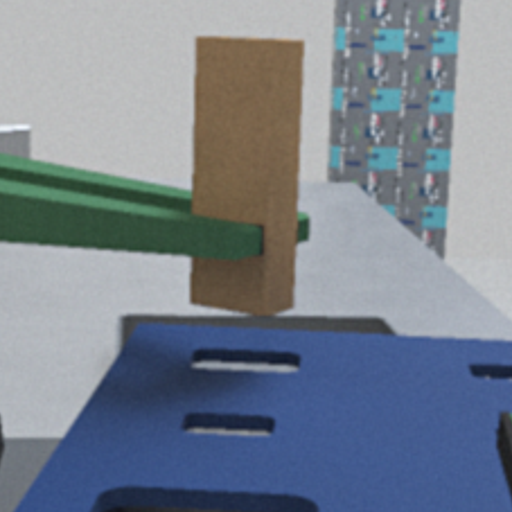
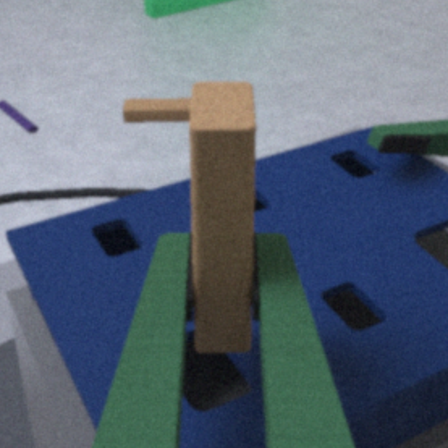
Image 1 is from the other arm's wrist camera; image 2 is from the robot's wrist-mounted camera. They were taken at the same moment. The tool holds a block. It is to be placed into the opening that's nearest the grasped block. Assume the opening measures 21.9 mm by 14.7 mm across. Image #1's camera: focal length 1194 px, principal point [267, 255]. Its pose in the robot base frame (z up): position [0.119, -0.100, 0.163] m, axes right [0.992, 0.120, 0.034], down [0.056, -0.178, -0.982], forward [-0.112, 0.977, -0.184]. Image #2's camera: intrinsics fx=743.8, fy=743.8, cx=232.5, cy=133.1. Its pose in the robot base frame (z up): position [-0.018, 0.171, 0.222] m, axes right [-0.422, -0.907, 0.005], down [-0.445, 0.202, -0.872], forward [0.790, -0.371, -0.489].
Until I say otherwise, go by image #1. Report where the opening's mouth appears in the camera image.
[245, 359]
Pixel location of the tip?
[241, 305]
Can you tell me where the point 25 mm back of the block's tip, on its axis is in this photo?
[245, 177]
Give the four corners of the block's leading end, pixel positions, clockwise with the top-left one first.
[185, 303], [217, 294], [297, 307], [267, 318]
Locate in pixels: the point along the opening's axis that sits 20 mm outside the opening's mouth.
[248, 260]
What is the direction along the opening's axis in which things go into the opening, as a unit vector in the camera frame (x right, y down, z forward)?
[-0.03, 0.98, 0.18]
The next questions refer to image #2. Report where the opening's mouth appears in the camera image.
[204, 366]
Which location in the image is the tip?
[222, 320]
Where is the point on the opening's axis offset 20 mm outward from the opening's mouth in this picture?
[202, 295]
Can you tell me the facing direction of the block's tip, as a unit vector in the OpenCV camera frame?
[-0.01, 0.87, 0.49]
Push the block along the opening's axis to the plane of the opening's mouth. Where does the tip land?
[223, 361]
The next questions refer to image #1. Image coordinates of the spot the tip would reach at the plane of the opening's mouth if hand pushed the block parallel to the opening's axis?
[239, 365]
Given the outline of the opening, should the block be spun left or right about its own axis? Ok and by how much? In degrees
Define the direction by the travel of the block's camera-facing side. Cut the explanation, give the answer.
28.1 degrees right
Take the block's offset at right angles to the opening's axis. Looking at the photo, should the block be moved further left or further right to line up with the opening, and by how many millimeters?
Further right, 1.1 mm
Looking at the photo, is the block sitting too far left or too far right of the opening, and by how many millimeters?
Too far left, 1.1 mm
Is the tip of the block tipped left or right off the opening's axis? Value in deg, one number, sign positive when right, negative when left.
0.0
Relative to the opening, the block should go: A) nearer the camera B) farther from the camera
B
